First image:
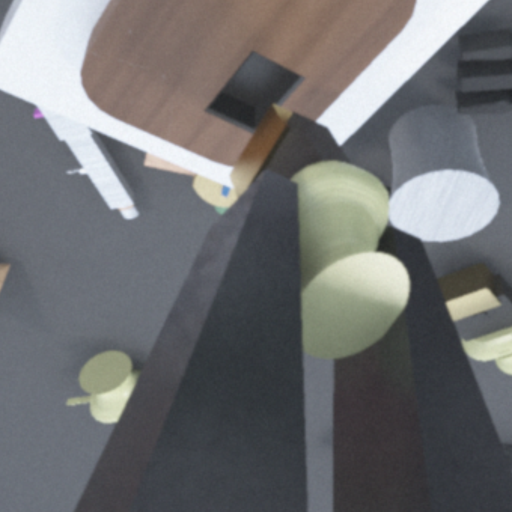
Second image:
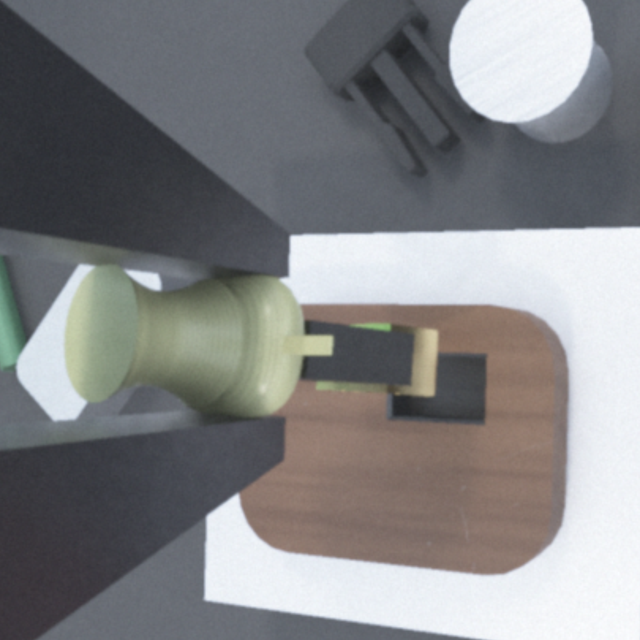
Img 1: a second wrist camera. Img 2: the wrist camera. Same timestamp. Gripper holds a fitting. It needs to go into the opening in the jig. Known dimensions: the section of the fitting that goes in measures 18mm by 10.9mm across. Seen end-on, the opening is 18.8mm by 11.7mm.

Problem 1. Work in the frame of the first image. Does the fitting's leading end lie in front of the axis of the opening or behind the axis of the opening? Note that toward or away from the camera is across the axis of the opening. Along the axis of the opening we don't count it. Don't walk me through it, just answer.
Behind
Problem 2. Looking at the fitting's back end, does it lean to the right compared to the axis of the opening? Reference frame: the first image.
Yes
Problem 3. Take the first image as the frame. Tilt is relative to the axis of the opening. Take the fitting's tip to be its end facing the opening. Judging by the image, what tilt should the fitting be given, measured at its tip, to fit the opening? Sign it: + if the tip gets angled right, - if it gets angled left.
14.2°
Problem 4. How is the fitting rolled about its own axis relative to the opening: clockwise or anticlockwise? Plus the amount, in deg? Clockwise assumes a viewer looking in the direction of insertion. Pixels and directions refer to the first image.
0.0°
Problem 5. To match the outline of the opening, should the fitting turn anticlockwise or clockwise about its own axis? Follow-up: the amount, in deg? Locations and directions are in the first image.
0.0°
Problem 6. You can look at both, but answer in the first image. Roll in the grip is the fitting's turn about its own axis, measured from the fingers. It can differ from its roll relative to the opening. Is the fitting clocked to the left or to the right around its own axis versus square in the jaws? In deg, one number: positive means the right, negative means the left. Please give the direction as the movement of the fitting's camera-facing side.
-0.7
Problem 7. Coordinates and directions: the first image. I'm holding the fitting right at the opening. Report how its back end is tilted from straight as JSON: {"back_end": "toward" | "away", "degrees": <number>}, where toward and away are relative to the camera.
{"back_end": "toward", "degrees": 17.0}
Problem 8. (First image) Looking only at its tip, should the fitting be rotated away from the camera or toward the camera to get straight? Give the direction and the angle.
Toward the camera, 17.0°
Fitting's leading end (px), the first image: (271, 147)
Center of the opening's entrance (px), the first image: (253, 94)
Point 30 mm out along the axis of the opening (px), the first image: (248, 201)
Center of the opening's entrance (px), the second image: (435, 387)
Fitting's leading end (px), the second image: (402, 362)
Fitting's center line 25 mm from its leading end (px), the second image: (277, 350)
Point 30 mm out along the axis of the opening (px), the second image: (354, 392)
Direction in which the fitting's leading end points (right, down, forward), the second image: [0.65, 0.09, 0.76]
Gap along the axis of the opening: 13.4 mm
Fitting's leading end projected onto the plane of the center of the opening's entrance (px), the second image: (434, 362)
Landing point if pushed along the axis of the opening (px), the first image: (272, 102)
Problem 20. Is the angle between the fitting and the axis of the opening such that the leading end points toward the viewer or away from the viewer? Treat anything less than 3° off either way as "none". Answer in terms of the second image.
Toward
